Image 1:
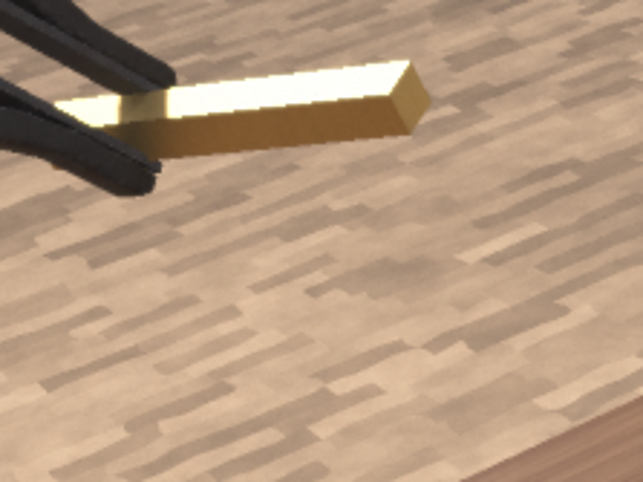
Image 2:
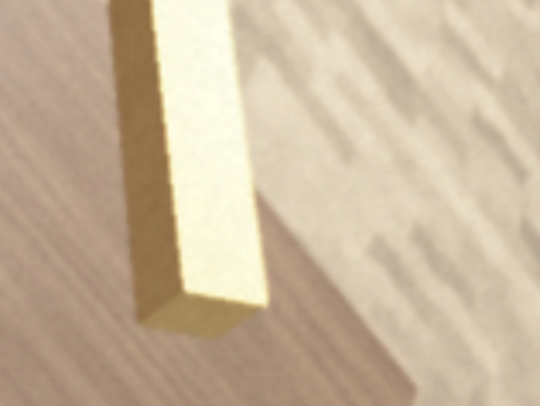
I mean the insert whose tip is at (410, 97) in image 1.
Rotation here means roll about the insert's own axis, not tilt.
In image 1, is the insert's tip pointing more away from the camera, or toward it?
Toward
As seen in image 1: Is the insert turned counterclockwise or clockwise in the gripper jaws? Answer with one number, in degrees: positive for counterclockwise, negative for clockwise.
-30
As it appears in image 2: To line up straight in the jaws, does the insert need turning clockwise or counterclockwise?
Counterclockwise
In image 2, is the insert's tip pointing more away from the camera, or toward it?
Toward
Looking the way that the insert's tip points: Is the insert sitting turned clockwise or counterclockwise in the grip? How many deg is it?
Counterclockwise, 30°
